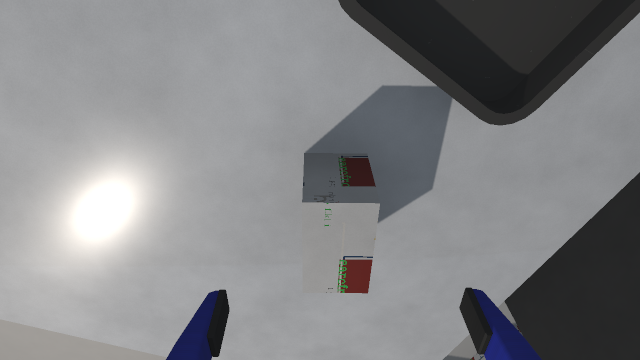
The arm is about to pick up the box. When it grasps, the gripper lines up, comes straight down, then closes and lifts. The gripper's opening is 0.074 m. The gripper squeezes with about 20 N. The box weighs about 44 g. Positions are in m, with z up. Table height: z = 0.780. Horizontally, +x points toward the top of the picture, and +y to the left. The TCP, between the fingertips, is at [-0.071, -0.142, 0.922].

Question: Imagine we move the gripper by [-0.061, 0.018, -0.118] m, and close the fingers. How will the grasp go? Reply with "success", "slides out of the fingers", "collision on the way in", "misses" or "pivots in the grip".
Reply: collision on the way in

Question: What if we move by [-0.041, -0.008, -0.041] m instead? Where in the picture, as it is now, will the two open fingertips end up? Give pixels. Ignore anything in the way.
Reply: [273, 287] and [430, 286]

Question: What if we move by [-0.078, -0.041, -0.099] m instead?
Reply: [336, 257] and [448, 256]

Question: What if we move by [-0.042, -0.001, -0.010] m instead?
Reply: [249, 348] and [434, 346]

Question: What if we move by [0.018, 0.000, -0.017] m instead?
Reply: [229, 218] and [454, 218]
